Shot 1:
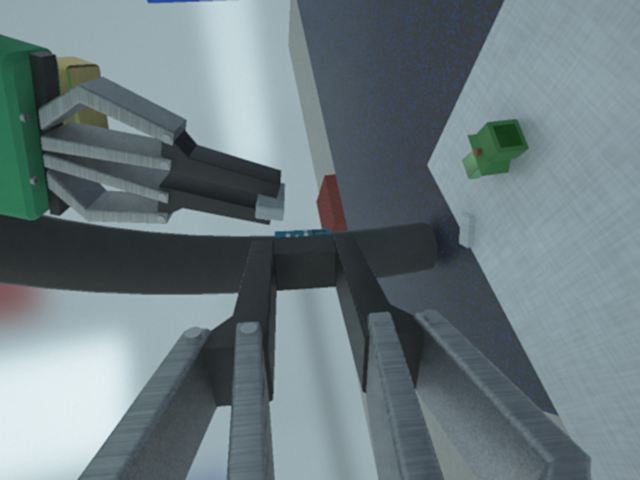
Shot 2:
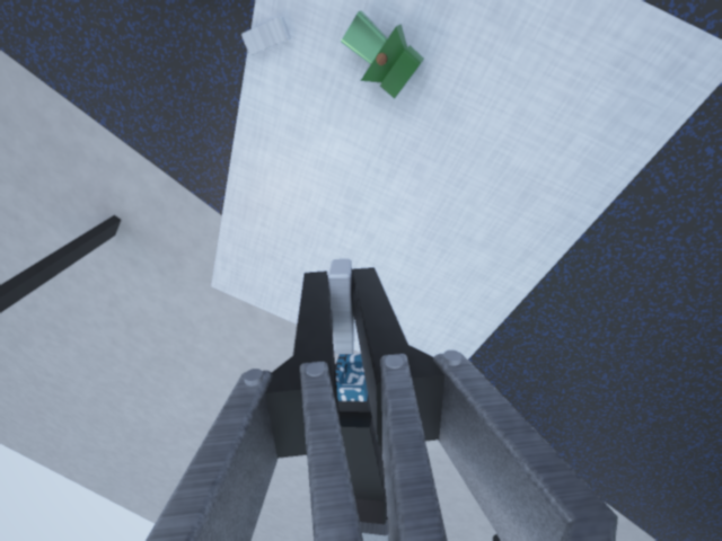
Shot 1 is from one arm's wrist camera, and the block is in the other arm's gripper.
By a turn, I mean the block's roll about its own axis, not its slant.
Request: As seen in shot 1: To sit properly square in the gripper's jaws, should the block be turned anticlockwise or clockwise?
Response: clockwise
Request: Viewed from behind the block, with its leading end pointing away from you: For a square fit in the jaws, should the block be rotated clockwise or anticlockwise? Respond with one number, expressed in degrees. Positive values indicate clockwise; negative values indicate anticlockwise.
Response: -8
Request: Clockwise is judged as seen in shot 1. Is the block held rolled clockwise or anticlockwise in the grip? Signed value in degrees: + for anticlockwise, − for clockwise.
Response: 8
